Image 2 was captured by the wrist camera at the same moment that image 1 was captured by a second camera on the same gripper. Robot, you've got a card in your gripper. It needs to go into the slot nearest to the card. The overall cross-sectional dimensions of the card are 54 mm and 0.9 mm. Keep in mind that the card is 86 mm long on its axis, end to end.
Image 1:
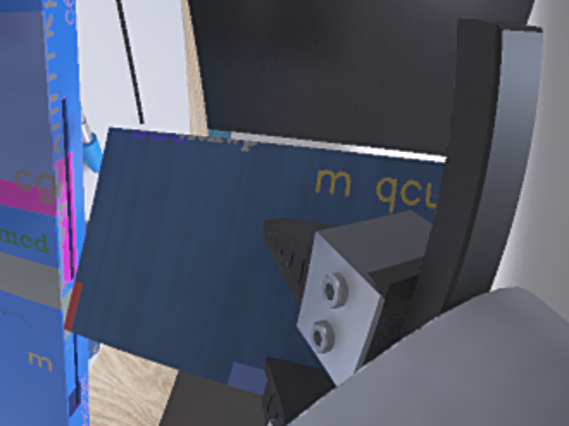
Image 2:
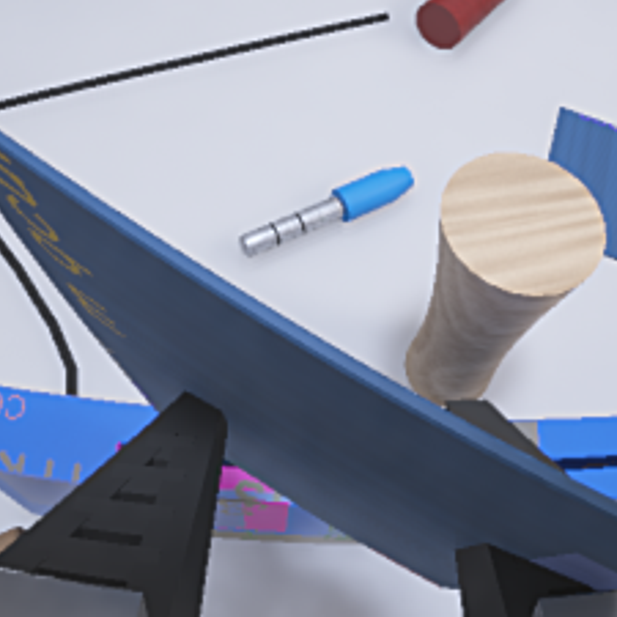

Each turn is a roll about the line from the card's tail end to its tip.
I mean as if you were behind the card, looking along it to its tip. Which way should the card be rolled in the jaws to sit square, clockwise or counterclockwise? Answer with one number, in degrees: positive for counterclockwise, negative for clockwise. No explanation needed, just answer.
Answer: 31
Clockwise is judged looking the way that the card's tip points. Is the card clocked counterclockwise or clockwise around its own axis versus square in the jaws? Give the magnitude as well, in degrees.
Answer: Clockwise, 31 deg
